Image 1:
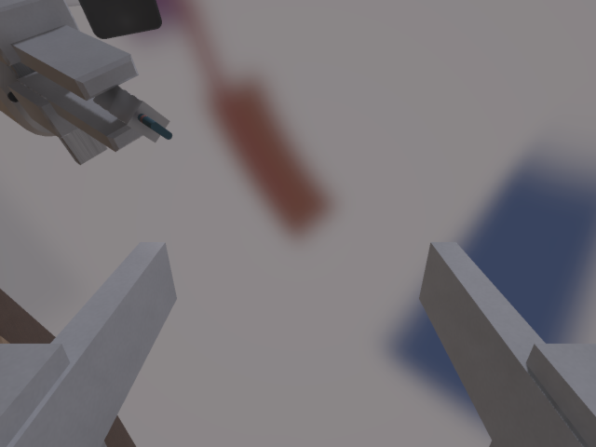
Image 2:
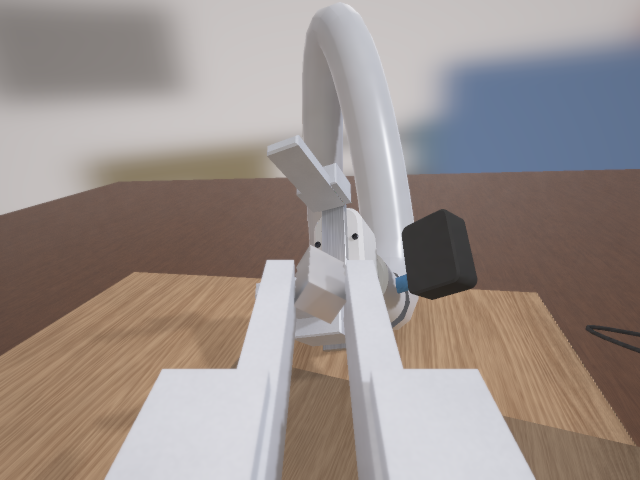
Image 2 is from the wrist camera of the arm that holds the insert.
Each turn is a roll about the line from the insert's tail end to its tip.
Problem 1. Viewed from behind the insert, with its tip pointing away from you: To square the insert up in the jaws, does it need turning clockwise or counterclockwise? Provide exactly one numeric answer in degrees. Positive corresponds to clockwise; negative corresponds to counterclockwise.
-30
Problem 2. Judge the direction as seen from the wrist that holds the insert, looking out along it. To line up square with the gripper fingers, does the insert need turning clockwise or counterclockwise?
Counterclockwise
